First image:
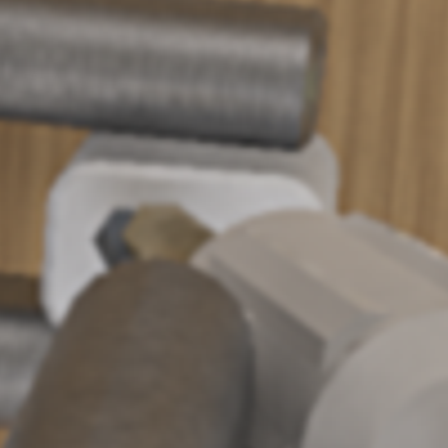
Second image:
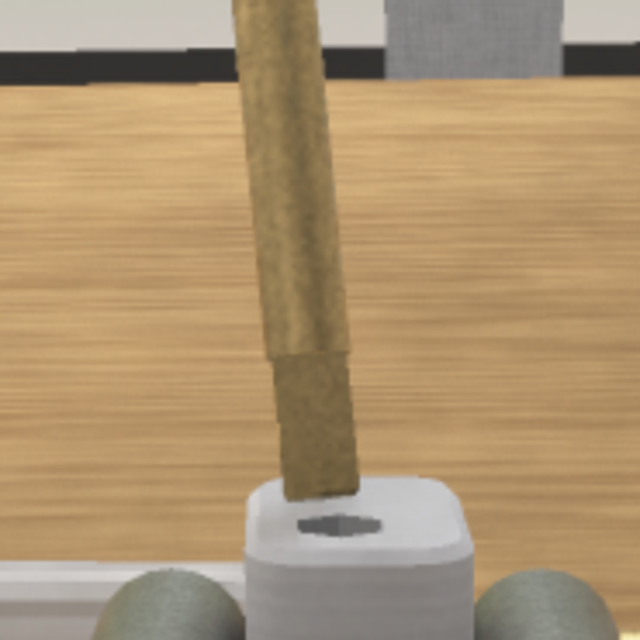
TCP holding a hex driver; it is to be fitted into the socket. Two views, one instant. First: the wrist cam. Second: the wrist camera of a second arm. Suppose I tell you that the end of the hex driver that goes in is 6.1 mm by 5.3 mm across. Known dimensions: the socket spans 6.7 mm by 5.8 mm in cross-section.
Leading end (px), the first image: [157, 234]
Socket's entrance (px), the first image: [131, 243]
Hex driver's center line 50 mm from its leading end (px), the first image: [287, 337]
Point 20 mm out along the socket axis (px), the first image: [102, 299]
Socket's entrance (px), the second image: [340, 525]
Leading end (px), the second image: [322, 498]
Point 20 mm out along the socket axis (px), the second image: [340, 238]
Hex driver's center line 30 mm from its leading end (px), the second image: [281, 79]
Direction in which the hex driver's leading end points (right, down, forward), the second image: [0.10, 0.99, -0.12]
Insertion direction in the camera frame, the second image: [0.00, 0.99, 0.15]
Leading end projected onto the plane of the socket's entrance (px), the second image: [322, 518]
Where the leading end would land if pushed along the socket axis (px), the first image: [158, 231]
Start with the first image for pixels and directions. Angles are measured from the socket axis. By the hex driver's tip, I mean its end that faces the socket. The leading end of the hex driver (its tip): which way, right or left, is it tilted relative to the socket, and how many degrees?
Left, 16°
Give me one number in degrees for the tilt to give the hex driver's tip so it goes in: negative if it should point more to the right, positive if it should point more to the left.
-16°
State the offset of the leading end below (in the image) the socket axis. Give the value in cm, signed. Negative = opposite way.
-0.10
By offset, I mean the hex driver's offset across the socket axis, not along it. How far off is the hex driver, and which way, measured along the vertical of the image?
1.0 mm toward the top
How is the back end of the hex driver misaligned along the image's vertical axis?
Tilted up
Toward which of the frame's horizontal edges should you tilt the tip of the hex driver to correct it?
Toward the top edge
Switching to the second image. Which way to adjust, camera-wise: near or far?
Near.
